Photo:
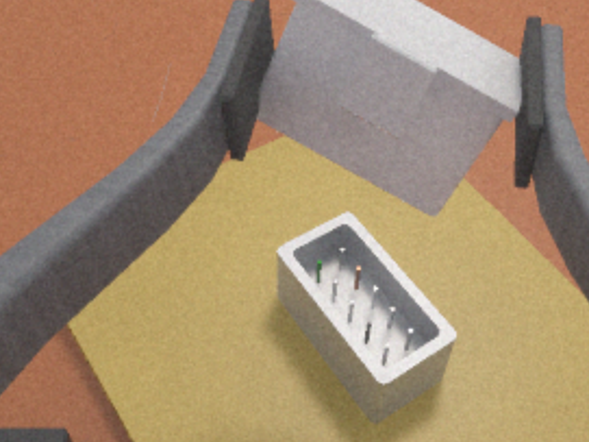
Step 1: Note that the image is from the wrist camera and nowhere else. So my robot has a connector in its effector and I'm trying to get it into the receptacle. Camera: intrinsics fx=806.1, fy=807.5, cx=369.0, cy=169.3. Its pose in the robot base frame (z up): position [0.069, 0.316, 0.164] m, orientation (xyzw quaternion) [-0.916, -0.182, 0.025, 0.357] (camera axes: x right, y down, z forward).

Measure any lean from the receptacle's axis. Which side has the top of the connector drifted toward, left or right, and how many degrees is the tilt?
Right, 19°
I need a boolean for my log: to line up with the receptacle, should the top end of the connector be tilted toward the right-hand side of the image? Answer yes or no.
no
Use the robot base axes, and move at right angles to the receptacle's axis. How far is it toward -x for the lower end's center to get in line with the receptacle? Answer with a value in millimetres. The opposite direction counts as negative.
-3.8
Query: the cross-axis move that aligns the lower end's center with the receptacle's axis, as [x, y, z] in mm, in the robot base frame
[3.8, 5.2, 0.0]
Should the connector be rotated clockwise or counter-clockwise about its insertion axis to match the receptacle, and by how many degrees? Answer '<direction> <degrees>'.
clockwise 35
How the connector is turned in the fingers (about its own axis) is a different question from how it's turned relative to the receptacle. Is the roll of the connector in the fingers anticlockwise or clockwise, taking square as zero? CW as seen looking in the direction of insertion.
clockwise
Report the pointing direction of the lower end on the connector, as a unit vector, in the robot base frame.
[-0.27, -0.23, -0.94]
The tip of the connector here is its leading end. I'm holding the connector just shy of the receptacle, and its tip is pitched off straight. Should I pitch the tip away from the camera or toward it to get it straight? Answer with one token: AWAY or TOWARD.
AWAY
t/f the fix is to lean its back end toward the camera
true
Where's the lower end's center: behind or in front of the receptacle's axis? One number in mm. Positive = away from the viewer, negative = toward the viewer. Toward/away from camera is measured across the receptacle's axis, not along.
-4.0
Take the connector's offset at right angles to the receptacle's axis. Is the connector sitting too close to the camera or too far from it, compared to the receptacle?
Too close
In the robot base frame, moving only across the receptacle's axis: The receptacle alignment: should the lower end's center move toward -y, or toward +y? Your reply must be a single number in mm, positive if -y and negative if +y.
-5.2
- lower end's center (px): (354, 143)
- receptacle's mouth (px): (364, 291)
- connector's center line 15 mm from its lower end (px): (394, 71)
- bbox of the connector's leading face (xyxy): [245, 72, 453, 220]
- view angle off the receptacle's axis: 33°
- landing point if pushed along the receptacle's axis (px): (337, 304)
